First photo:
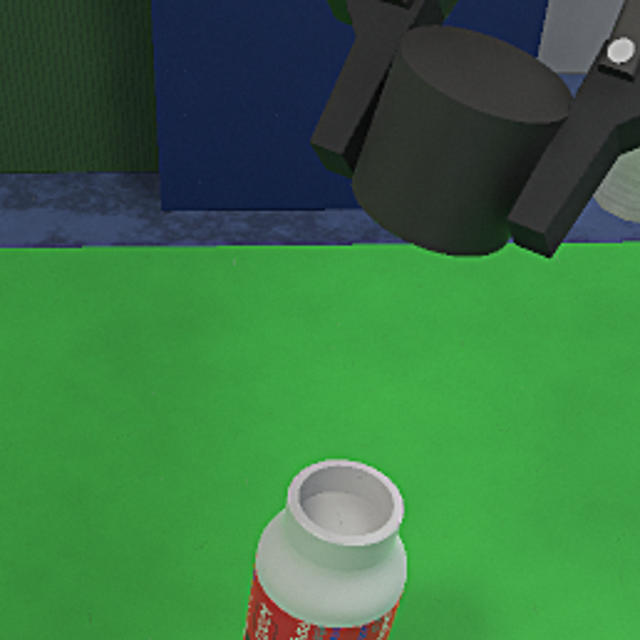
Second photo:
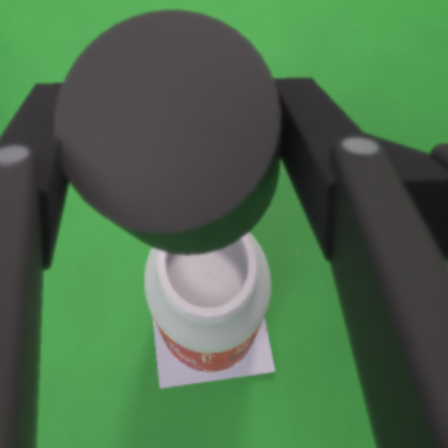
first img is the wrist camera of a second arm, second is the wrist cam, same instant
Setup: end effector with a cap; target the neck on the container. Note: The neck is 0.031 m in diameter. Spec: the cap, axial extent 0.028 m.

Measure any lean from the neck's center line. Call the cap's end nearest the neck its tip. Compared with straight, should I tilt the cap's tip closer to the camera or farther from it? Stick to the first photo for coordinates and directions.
Farther from the camera.
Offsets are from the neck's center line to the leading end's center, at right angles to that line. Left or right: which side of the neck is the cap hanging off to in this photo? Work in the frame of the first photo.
right
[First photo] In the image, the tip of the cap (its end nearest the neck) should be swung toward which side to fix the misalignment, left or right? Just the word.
right
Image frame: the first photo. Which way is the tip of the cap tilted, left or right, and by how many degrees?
Left, 8.4 degrees
